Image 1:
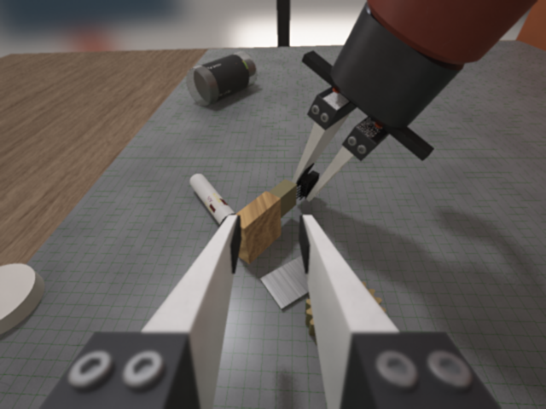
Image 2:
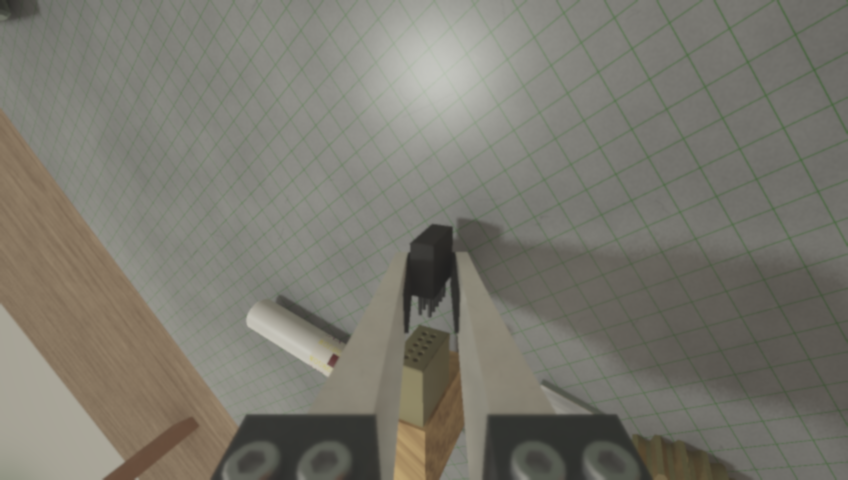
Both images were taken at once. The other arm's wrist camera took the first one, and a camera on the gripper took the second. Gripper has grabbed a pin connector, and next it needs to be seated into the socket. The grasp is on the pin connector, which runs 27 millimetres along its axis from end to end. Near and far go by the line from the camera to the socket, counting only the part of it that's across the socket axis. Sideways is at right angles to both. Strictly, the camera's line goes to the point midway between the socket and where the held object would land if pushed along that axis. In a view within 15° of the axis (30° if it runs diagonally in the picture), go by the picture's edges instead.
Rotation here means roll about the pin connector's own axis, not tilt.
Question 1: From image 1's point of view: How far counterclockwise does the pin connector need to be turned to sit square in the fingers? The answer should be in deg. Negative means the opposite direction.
-22
